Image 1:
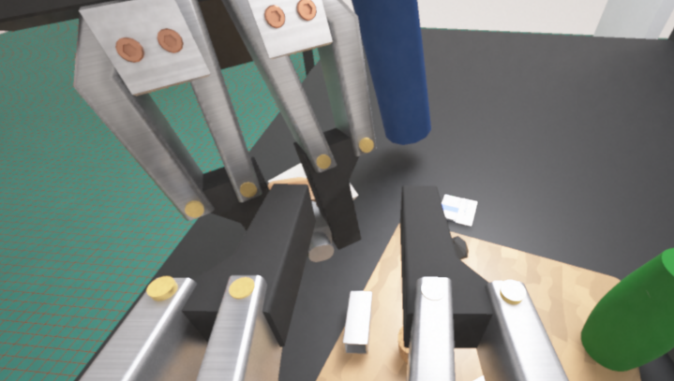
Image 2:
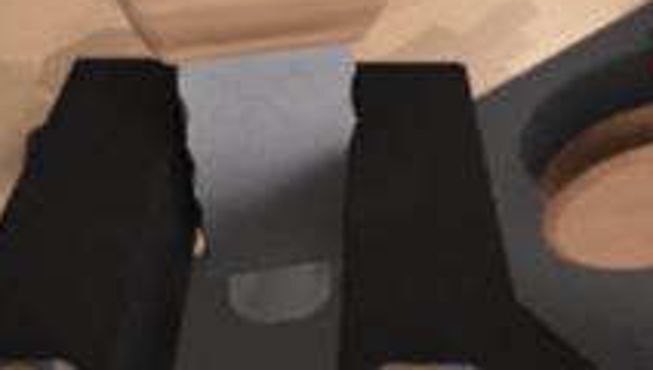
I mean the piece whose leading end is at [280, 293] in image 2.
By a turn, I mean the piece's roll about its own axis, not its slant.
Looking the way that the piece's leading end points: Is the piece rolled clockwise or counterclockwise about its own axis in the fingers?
Counterclockwise
